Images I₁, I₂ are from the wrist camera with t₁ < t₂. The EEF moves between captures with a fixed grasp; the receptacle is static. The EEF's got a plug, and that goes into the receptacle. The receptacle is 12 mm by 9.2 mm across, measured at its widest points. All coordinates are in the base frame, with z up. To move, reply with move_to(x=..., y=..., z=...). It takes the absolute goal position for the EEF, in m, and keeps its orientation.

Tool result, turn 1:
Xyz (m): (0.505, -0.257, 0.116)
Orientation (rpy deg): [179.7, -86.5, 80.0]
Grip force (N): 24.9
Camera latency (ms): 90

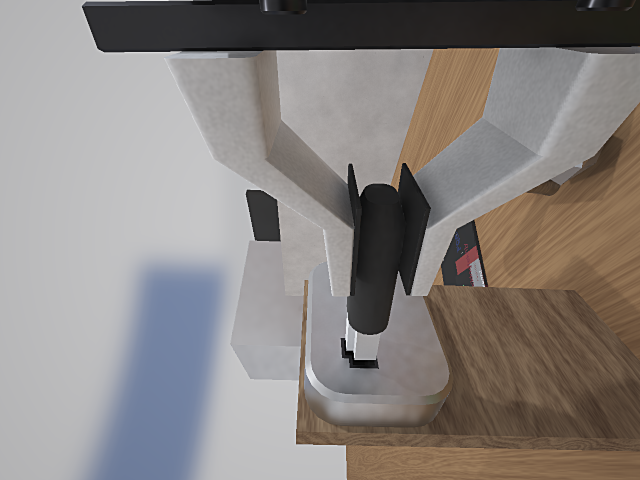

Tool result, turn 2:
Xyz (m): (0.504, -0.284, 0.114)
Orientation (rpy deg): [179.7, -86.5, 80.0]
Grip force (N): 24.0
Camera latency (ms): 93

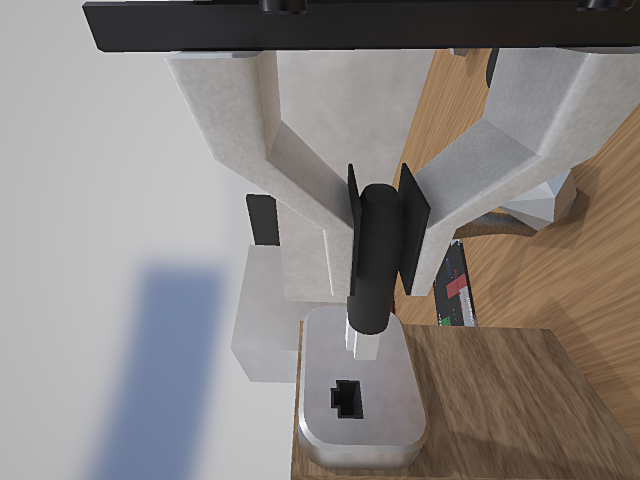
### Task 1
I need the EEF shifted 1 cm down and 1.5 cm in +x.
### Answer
move_to(x=0.519, y=-0.284, z=0.104)
